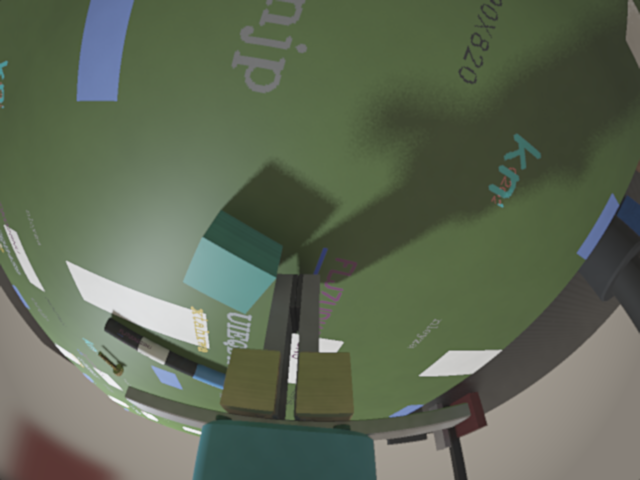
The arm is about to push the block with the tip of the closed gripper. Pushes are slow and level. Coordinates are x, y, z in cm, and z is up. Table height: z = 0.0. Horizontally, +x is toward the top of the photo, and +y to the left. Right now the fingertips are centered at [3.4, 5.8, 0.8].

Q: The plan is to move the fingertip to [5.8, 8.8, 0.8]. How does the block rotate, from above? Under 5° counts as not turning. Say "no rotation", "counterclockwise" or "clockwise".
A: counterclockwise

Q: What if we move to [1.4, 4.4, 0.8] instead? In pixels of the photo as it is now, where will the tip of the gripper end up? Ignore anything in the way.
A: [325, 313]
